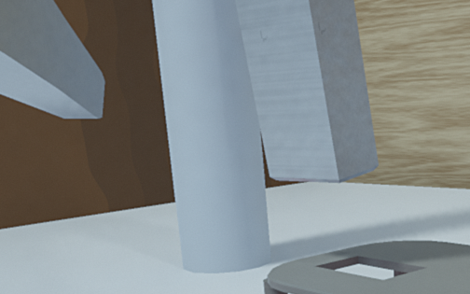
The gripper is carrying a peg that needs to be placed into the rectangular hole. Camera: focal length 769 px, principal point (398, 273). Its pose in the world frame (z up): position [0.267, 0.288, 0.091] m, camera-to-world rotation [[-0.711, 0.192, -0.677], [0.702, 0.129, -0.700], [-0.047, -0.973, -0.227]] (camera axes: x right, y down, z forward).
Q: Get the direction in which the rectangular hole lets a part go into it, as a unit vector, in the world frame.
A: [0.00, 0.00, -1.00]
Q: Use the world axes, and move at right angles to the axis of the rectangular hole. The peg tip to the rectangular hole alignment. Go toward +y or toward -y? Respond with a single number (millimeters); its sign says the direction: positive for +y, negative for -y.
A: 13
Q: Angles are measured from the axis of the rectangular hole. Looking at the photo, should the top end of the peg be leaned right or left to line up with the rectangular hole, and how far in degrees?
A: Right, 6°
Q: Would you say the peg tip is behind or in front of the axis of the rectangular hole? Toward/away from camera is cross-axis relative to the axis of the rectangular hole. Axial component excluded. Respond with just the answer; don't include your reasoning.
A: behind
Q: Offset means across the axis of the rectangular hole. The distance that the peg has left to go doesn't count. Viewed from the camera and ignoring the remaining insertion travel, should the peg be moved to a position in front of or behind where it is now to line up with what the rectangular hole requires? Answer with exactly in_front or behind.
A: in_front
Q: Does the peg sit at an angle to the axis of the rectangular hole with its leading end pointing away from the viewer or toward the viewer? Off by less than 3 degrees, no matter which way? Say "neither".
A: away
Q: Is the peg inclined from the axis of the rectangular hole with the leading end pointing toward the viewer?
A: no
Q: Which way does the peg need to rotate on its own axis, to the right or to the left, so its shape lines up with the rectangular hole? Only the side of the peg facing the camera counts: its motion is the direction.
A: left
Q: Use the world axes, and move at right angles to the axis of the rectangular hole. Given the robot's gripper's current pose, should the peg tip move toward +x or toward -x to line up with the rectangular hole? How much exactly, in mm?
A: 0 mm
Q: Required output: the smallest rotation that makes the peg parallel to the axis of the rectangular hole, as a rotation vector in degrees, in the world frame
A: [0, -8, 0]
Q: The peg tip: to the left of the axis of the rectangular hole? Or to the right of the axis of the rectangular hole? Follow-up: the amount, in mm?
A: left, 8 mm
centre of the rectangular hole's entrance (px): (369, 266)
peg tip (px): (324, 175)
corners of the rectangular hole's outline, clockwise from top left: (314, 266), (357, 255), (427, 267), (383, 279)
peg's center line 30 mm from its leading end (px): (299, 31)
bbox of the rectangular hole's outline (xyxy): [314, 255, 427, 279]
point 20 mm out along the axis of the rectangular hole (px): (364, 171)
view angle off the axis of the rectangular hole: 77 degrees
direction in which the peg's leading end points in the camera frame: [0.14, 0.94, 0.32]
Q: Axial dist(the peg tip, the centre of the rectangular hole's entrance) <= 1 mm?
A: no
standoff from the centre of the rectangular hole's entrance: 19 mm
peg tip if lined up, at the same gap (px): (364, 178)
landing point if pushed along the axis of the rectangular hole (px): (330, 260)
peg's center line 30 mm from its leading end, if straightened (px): (314, 30)
